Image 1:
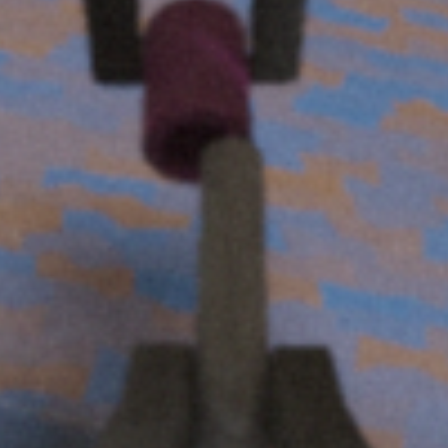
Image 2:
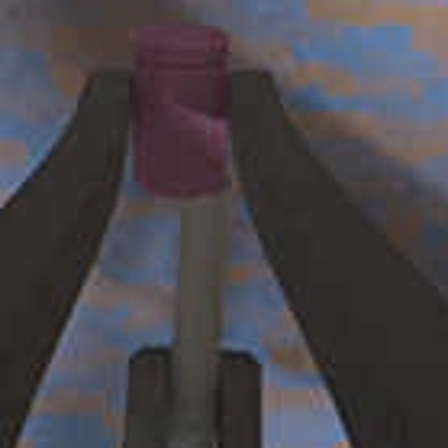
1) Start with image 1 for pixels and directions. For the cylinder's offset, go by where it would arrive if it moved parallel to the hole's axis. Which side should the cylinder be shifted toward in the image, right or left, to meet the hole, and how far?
Left, 5 mm
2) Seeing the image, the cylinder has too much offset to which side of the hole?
The right
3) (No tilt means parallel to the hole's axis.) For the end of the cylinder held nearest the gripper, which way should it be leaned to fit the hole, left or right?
right
